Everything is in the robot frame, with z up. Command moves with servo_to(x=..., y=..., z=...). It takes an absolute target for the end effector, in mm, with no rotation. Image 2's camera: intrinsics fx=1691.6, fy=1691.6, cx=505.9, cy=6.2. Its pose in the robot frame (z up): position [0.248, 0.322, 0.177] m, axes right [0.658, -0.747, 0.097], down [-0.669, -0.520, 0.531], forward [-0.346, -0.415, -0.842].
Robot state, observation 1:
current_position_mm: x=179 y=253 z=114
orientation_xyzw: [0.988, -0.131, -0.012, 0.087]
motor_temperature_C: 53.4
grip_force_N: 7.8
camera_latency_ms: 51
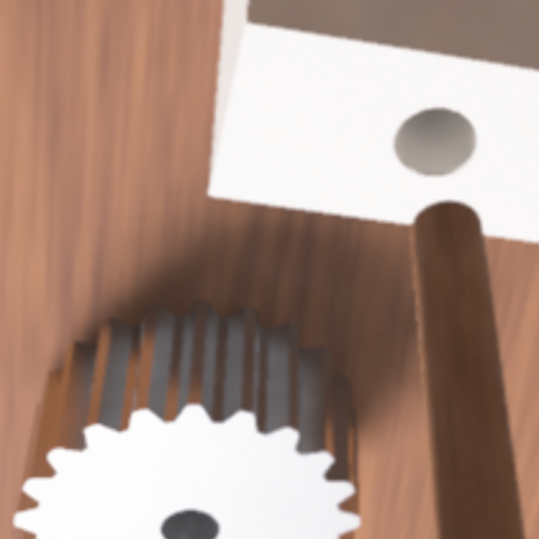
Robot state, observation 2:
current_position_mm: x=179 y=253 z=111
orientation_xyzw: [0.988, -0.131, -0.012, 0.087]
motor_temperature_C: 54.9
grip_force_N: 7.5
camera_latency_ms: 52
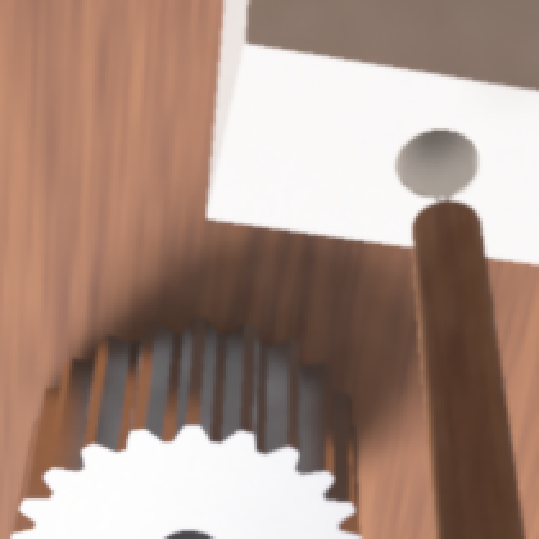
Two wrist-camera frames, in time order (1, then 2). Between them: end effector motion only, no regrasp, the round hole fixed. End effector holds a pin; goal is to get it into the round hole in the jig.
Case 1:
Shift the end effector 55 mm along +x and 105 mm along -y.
servo_to(x=234, y=148, z=111)

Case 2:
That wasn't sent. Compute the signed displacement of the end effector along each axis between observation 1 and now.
x=0 y=0 z=-3
